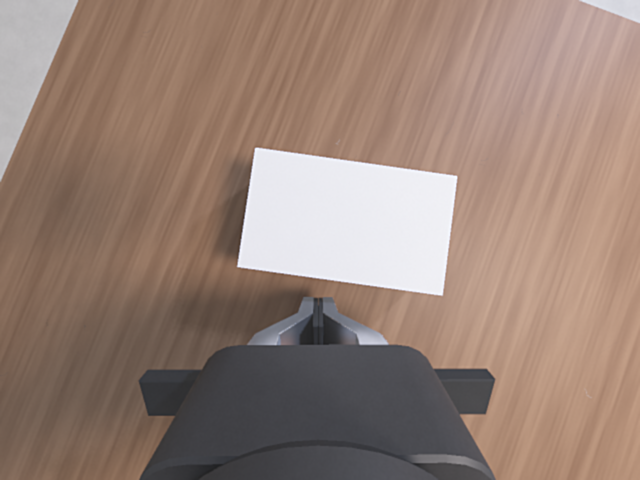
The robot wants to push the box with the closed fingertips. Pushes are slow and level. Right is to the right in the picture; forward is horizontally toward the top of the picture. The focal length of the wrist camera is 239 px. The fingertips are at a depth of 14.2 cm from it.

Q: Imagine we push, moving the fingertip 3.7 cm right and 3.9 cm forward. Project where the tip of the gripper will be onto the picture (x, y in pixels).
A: (379, 249)

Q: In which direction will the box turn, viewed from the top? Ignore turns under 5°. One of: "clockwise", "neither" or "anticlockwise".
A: anticlockwise

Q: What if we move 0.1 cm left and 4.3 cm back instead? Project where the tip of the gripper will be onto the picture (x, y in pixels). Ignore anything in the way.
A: (316, 388)

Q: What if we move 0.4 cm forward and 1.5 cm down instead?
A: (318, 303)
